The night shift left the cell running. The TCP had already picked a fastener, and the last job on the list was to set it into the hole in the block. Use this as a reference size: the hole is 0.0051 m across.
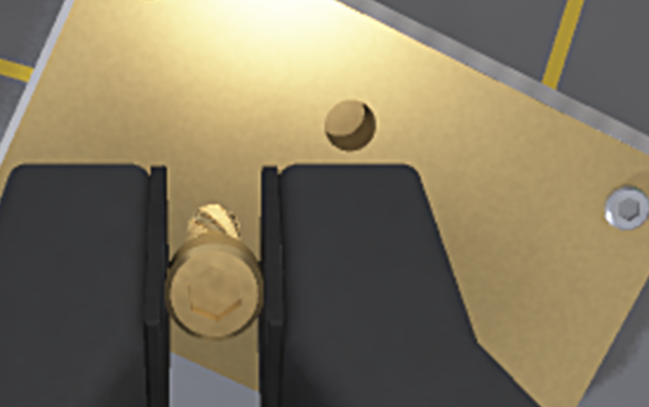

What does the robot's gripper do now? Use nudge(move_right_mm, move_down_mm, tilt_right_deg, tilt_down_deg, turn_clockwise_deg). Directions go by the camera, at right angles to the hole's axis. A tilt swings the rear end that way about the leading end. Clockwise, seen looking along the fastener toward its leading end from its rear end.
nudge(13.5, -3.4, 0, 0, 0)
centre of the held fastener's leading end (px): [213, 229]
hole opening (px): [350, 125]
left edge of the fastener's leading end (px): [186, 229]
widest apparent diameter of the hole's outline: 52 px
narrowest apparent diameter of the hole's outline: 51 px
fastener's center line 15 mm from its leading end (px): [213, 270]
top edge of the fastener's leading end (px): [213, 203]
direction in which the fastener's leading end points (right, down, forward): [0.00, -0.23, 0.97]
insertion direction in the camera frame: [0.00, -0.23, 0.97]
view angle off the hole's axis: 8 degrees
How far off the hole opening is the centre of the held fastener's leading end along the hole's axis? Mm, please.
Hard to tell when looking along the axis: probably 31 to 48 mm. A side view would help.
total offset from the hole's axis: 13.9 mm
